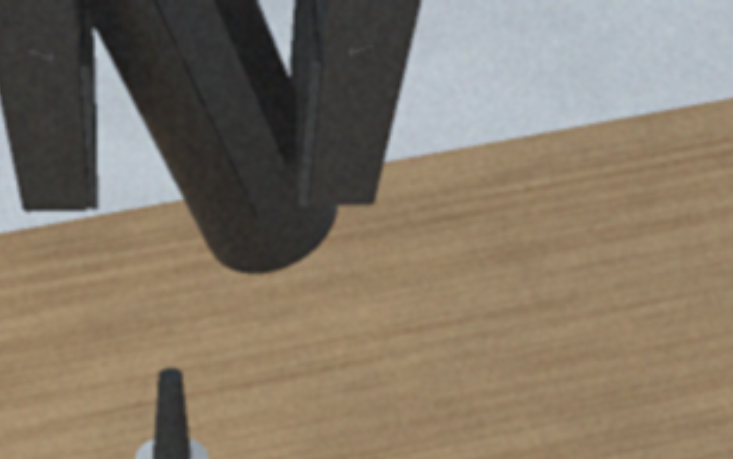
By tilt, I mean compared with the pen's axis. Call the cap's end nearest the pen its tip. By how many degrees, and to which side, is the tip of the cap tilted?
19° to the right
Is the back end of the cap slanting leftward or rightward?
It slants leftward.
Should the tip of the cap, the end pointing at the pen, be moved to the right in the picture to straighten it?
No
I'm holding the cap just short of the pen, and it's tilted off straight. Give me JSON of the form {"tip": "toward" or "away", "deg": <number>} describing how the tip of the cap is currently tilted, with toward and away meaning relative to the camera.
{"tip": "away", "deg": 18}
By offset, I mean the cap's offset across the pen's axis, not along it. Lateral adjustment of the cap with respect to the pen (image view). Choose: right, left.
Left
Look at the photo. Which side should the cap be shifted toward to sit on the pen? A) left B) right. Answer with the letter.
A
